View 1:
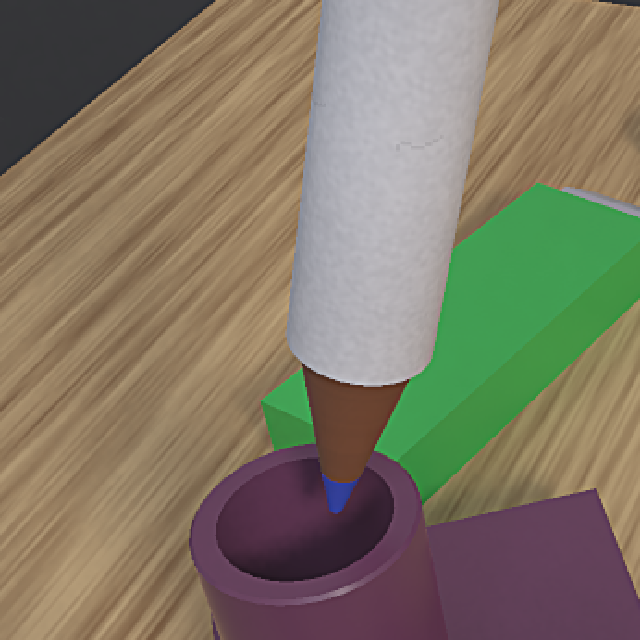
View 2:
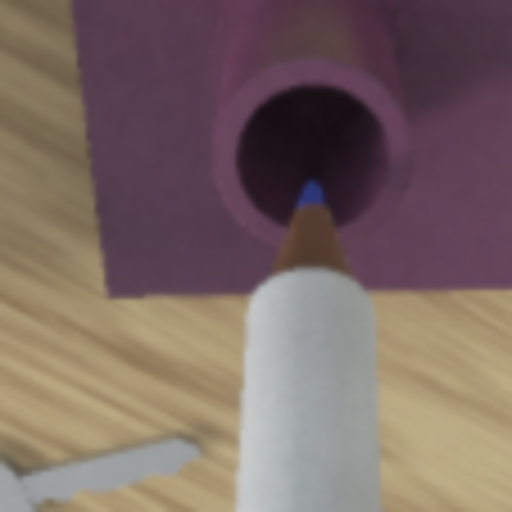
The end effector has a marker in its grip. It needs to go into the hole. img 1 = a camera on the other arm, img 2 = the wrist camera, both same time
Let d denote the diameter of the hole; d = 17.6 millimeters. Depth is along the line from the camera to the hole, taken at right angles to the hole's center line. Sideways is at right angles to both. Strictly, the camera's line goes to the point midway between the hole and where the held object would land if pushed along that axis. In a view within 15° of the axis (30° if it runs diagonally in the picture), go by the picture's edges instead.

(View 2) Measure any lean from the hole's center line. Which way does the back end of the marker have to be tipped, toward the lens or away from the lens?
Toward the lens
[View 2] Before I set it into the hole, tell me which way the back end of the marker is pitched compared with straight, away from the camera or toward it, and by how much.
Away from the camera by 15.8°
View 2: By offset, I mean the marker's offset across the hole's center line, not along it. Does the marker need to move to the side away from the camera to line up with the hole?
No
